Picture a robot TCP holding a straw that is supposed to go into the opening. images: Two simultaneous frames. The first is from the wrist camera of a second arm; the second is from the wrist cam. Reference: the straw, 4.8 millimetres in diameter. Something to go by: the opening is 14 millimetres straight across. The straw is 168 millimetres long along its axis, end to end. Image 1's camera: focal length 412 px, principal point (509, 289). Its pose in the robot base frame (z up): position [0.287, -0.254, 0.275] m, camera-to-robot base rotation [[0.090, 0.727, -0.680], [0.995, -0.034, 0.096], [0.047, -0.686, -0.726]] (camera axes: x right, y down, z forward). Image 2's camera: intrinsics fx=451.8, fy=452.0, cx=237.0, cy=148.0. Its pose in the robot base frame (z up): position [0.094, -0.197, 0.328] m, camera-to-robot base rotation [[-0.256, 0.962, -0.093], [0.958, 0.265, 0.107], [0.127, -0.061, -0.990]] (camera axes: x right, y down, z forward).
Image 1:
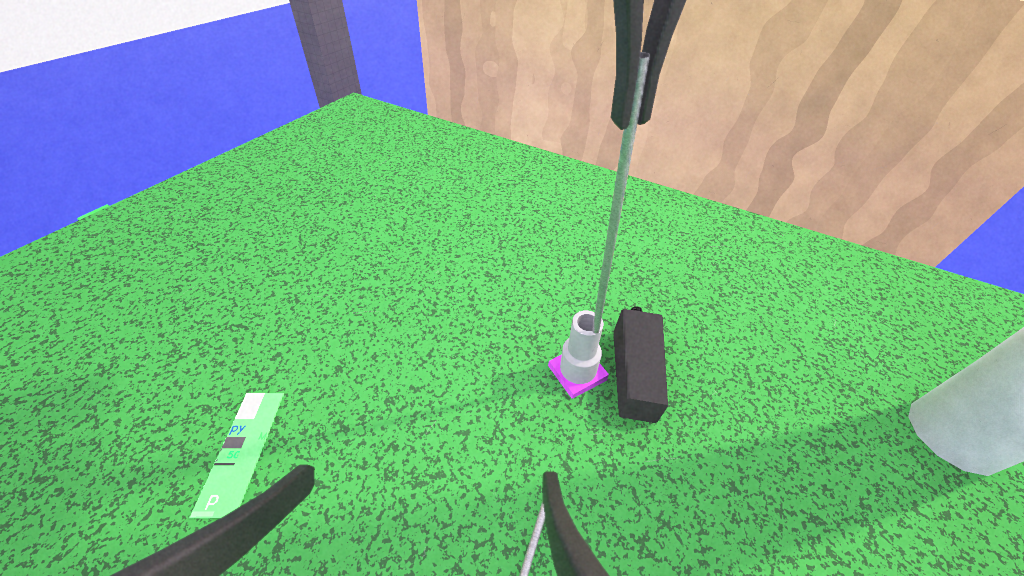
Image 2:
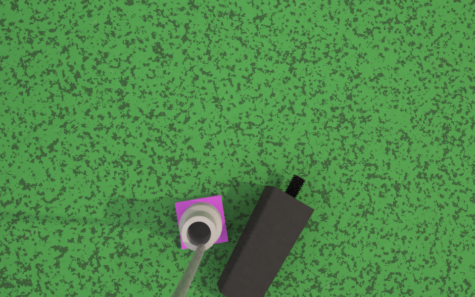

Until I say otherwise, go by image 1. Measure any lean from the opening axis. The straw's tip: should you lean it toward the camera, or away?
toward

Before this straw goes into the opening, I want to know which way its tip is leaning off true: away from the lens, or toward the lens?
Away from the lens

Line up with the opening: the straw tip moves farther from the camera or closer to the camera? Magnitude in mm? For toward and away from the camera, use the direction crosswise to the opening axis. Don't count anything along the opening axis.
Farther, 5 mm

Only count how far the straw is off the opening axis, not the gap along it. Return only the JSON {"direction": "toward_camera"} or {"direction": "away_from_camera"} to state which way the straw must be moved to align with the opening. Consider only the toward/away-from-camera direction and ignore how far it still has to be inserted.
{"direction": "away_from_camera"}

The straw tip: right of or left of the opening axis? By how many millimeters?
Right, 6 mm

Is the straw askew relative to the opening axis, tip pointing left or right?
Right

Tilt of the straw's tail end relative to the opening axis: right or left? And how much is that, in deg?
Left, 2 deg
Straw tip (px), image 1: (595, 330)
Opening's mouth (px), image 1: (587, 322)
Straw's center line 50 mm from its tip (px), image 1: (604, 281)
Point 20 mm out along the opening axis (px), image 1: (591, 303)
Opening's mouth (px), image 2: (198, 233)
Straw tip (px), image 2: (201, 247)
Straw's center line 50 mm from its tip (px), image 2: (191, 269)
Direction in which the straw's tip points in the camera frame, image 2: [0.02, 0.02, 1.00]
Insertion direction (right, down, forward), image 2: [-0.05, 0.05, 1.00]
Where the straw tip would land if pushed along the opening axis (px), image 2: (201, 247)
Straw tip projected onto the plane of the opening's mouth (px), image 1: (595, 330)

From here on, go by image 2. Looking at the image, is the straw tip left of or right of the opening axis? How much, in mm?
Right, 2 mm

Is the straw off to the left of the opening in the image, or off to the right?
It's off to the right.
